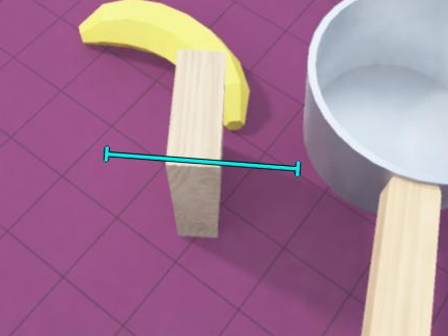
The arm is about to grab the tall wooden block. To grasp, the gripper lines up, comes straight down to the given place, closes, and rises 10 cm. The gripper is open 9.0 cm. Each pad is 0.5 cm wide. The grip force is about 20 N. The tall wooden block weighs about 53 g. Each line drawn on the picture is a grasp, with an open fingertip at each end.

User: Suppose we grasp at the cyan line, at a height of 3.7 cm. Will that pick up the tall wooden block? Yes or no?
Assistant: Yes
